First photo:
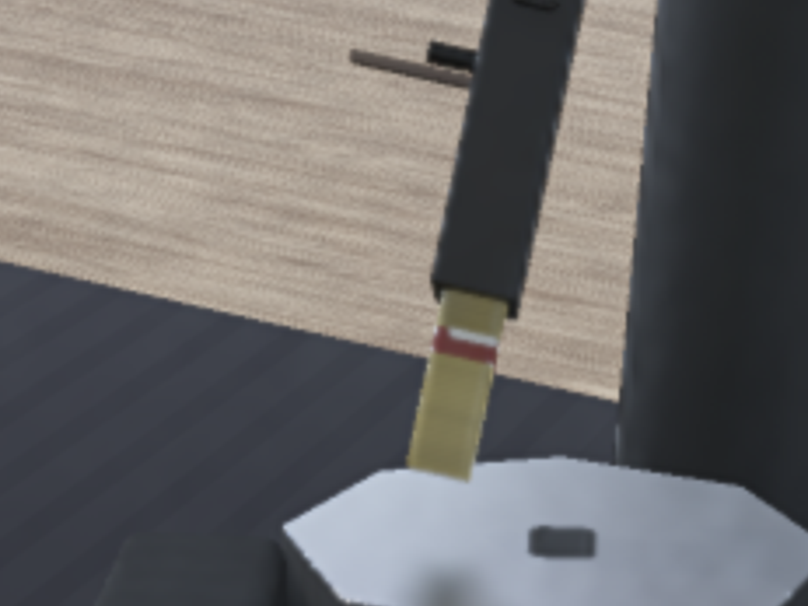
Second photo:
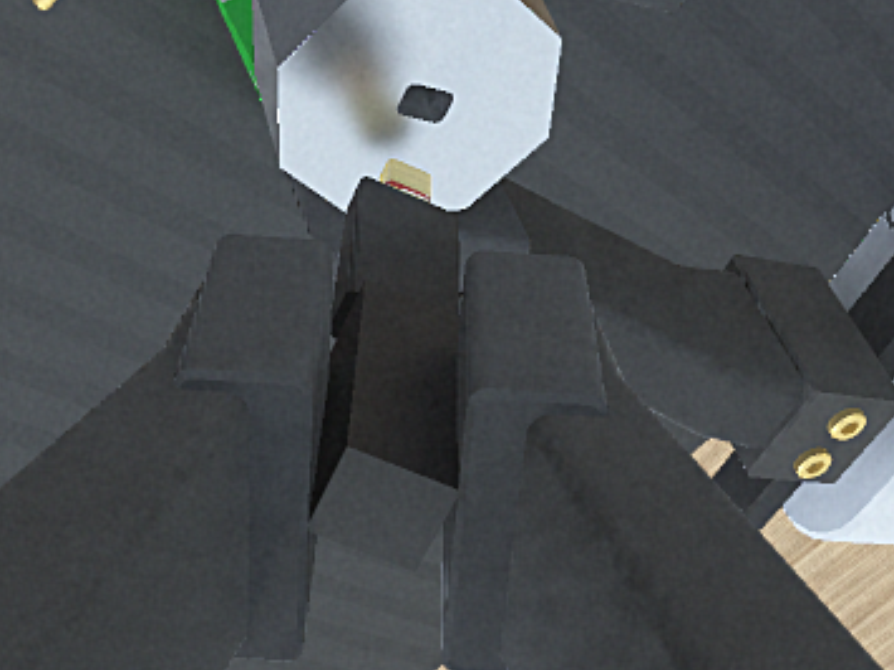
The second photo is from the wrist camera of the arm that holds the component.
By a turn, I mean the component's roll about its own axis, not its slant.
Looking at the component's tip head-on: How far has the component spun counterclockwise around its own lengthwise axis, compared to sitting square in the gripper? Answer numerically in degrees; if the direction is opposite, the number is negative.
20.3

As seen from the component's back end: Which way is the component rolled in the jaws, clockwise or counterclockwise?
clockwise

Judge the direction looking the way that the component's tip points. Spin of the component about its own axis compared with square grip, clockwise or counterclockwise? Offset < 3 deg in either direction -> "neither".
clockwise
